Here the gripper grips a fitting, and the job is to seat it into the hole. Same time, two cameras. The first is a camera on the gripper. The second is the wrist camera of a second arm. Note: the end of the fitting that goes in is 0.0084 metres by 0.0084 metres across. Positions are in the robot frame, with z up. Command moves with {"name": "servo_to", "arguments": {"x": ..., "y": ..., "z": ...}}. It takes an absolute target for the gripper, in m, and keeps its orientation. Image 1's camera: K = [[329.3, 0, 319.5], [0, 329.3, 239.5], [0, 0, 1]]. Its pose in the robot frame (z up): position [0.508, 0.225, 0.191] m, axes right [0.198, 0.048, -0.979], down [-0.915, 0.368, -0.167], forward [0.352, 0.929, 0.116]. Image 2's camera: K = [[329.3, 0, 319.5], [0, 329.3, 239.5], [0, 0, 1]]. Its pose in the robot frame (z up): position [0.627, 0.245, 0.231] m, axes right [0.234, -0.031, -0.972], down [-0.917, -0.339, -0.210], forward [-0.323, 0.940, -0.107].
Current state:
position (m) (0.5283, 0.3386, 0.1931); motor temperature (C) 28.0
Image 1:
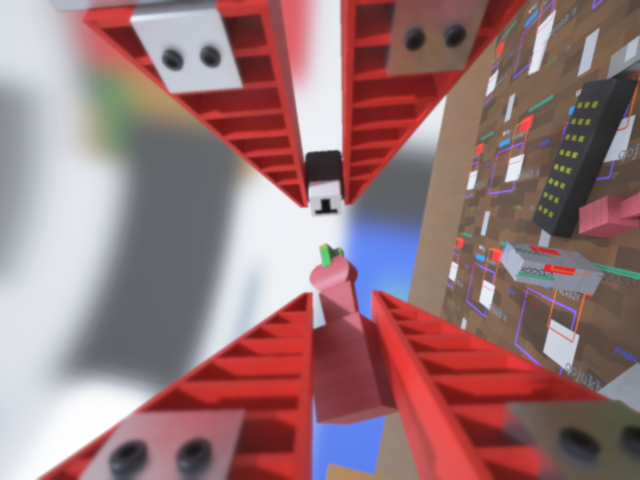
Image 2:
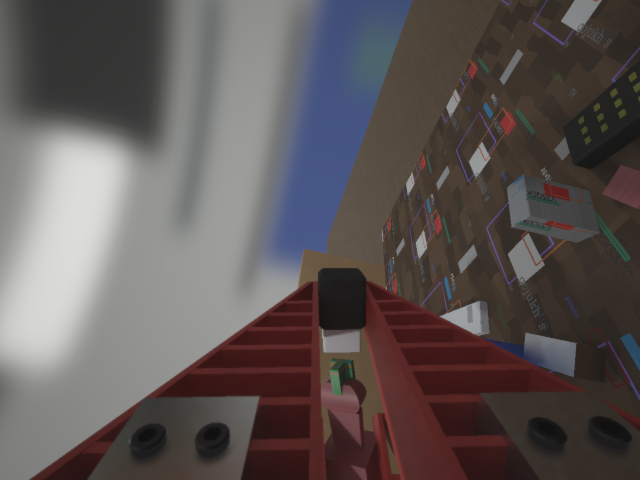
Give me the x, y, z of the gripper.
(0.5283, 0.3386, 0.1931)
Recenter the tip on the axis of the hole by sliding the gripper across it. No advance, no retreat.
{"name": "servo_to", "arguments": {"x": 0.5308, "y": 0.3283, "z": 0.1937}}
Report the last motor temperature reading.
28.0 C
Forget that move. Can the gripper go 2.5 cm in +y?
{"name": "servo_to", "arguments": {"x": 0.5283, "y": 0.3636, "z": 0.1931}}
